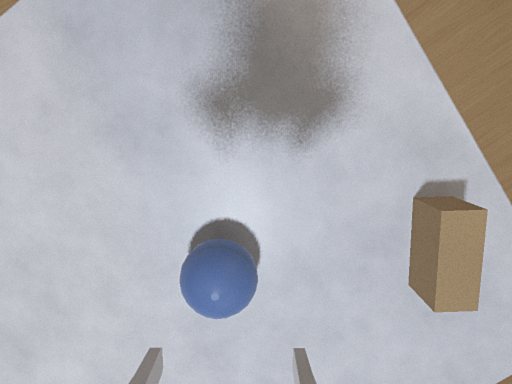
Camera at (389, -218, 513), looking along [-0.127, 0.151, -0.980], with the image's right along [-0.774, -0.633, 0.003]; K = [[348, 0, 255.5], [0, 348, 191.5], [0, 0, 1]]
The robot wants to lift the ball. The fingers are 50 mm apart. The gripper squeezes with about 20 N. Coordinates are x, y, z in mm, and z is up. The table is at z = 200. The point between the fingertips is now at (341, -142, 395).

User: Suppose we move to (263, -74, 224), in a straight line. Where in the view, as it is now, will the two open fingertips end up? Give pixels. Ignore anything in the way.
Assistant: (235, 332) and (289, 332)

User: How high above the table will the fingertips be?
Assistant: 24 mm

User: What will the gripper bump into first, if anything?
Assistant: Nothing

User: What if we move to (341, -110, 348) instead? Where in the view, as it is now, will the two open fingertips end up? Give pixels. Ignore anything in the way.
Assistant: (149, 340) and (244, 340)
